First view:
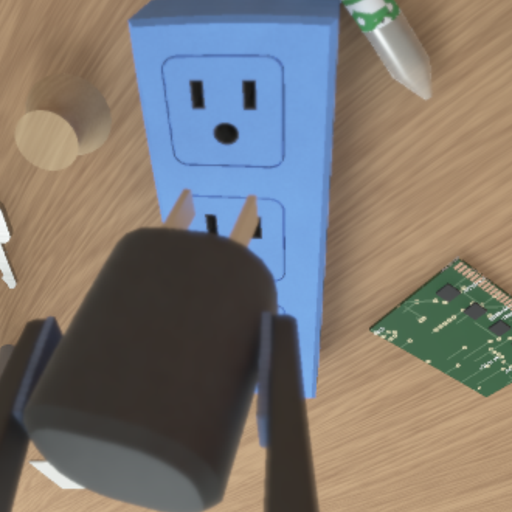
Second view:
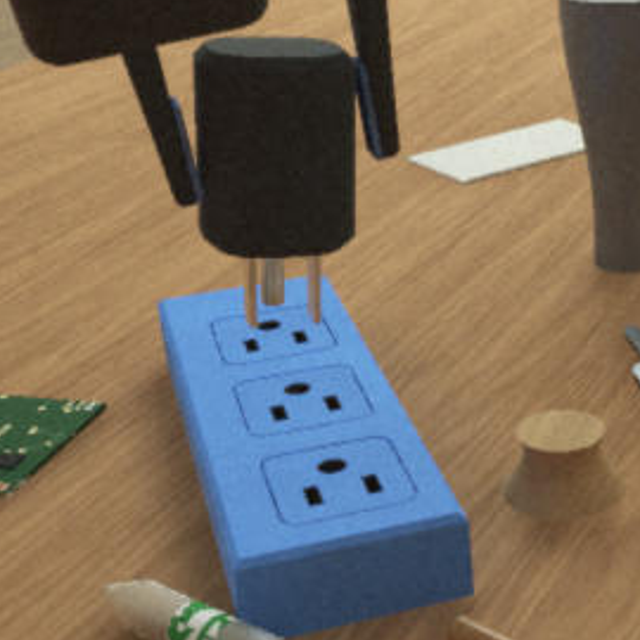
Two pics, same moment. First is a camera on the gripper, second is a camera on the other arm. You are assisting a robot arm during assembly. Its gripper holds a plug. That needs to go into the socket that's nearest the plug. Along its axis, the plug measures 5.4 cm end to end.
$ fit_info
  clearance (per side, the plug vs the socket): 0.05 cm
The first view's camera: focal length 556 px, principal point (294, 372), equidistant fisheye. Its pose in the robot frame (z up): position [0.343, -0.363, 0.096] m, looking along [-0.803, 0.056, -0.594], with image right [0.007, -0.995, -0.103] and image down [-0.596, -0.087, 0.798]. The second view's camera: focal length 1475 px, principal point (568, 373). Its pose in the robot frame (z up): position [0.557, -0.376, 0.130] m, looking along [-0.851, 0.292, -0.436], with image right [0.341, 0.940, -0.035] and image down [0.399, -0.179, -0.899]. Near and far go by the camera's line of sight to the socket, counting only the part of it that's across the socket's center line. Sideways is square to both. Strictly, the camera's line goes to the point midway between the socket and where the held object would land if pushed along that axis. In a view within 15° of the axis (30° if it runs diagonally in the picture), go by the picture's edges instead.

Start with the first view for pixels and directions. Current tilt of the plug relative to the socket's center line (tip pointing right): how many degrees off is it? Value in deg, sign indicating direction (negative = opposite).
5.2

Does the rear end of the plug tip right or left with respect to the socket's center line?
Left

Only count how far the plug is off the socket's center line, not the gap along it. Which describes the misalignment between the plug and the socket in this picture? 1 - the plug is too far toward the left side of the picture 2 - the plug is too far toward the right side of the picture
2

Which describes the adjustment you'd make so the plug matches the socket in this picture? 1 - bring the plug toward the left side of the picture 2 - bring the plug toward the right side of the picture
1

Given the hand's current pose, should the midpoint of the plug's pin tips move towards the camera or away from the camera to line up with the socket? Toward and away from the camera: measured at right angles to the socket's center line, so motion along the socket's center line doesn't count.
Towards

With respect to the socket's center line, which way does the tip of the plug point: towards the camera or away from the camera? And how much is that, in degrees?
Towards, 4.5°

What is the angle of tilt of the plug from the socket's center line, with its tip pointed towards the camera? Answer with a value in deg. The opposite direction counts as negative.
4.5
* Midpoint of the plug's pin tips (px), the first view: (224, 224)
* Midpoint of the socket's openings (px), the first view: (224, 113)
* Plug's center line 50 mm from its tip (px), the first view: (126, 451)
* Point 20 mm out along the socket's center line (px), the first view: (205, 154)
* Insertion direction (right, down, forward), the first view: [0.10, -0.80, 0.59]
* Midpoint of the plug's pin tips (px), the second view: (278, 313)
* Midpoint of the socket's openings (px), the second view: (337, 478)
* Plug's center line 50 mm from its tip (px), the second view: (274, 67)
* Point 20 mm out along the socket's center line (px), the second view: (327, 395)
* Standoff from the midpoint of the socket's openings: 38 mm
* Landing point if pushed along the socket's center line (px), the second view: (299, 474)
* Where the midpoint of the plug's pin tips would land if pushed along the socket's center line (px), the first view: (254, 131)

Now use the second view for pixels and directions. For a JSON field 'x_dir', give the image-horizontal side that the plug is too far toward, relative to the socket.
left

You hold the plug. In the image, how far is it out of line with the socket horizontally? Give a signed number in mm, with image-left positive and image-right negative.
+8 mm

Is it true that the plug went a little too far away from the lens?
Yes

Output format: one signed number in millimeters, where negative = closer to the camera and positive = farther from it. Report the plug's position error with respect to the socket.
4
